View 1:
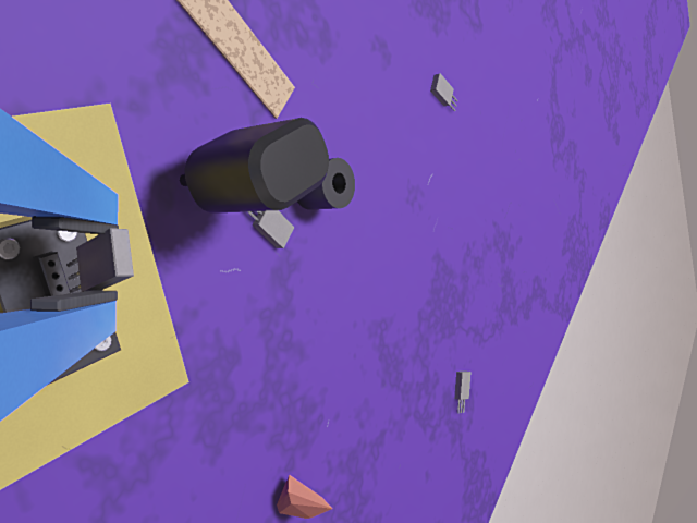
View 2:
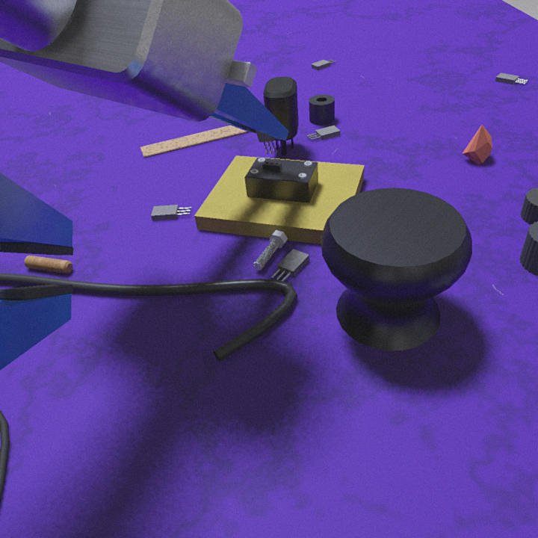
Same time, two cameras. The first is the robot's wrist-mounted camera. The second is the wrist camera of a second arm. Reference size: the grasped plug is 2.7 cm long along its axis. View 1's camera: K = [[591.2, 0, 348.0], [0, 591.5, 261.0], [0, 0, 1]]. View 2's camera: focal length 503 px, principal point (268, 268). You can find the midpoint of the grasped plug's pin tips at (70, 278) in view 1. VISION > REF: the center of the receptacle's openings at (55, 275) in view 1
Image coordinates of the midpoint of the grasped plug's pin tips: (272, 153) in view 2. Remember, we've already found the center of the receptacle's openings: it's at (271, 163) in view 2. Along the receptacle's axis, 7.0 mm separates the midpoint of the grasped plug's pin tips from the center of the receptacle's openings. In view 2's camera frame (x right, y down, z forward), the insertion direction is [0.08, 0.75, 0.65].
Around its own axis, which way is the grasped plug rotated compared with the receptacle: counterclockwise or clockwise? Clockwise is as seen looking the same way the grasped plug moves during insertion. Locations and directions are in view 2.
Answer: clockwise
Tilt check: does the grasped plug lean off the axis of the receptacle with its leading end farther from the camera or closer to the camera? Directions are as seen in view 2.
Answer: closer
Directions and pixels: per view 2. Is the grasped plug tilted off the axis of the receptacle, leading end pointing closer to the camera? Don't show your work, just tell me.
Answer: yes
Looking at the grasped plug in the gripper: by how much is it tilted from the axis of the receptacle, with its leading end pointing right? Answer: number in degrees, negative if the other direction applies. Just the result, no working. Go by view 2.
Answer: 12
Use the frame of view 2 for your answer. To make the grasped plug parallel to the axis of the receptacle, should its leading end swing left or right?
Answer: left
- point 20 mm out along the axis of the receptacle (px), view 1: (92, 279)
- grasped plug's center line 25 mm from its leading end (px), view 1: (118, 254)
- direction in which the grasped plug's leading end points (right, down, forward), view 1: [-0.74, 0.24, 0.62]
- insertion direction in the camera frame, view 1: [-0.77, -0.03, 0.64]
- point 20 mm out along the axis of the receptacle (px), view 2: (269, 135)
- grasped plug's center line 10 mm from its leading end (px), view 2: (267, 139)
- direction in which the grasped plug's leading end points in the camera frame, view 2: [0.30, 0.81, 0.50]
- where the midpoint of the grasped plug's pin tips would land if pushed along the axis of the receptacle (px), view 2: (272, 162)
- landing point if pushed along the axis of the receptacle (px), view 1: (58, 276)
